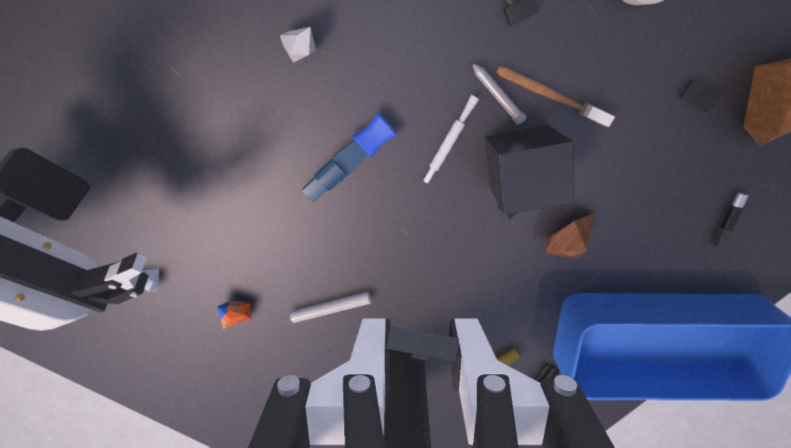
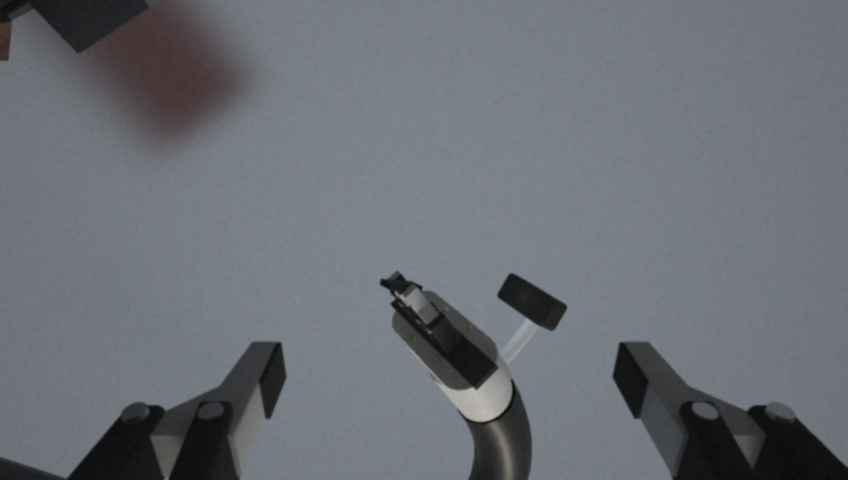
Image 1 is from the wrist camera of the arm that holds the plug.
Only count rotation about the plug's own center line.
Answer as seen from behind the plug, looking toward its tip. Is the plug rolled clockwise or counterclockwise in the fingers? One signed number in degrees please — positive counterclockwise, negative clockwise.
-10

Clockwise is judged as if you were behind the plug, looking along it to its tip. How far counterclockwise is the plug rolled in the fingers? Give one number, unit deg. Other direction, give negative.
-10

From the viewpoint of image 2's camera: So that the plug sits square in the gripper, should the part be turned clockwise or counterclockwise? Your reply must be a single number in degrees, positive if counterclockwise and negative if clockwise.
-10
